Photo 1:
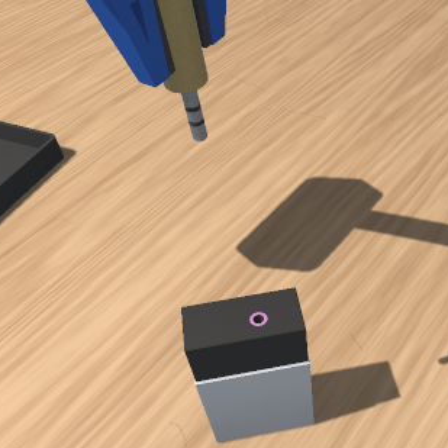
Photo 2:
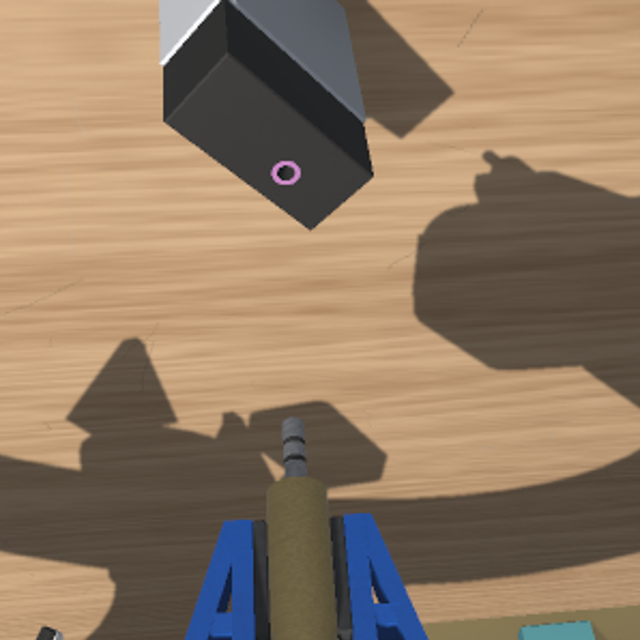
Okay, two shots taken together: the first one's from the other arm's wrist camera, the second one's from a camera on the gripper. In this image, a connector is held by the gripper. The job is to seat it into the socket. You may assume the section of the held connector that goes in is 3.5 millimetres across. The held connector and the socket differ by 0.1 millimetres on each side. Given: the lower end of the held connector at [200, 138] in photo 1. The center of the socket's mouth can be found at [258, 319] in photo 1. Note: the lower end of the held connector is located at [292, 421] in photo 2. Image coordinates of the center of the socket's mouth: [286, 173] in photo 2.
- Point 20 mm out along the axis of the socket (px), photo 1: [251, 277]
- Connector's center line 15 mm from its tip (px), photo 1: [185, 76]
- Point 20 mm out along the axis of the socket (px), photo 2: [293, 239]
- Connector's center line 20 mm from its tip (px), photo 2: [298, 527]
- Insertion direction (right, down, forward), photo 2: [-0.11, -0.85, 0.52]
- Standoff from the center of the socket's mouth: 68.0 mm
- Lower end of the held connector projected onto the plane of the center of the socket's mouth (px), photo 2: [266, 154]
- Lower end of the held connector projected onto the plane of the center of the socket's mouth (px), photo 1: [240, 321]
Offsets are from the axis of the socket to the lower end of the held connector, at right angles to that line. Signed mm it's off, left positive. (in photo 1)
5.9 mm
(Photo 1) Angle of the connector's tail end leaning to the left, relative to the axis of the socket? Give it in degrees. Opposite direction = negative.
1.6
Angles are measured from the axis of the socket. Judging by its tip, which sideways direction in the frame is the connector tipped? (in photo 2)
Right
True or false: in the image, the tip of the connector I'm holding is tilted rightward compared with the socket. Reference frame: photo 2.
True
